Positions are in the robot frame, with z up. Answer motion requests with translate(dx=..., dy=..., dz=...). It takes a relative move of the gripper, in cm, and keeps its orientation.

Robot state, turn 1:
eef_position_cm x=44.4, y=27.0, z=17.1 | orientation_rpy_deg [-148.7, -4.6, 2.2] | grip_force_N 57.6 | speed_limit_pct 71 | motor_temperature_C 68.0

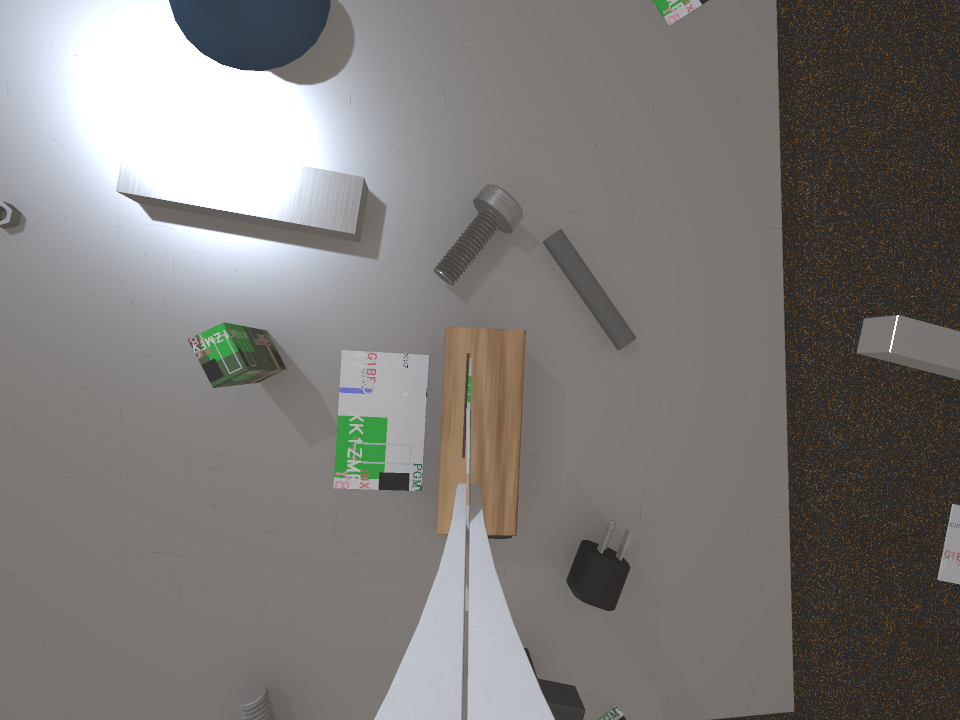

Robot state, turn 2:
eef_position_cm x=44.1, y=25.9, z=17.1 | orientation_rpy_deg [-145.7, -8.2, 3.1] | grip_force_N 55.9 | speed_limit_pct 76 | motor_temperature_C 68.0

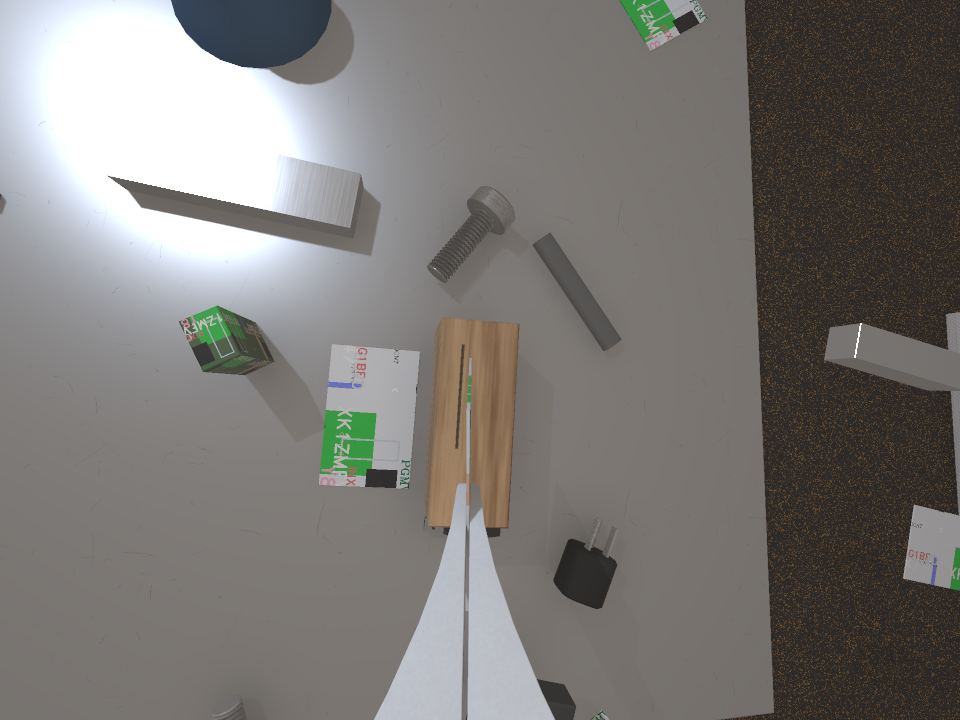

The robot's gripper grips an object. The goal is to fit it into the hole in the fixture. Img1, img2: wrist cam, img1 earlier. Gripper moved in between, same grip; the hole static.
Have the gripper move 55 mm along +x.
translate(dx=5.5, dy=0.0, dz=0.0)

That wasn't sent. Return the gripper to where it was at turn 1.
translate(dx=0.3, dy=1.1, dz=0.0)
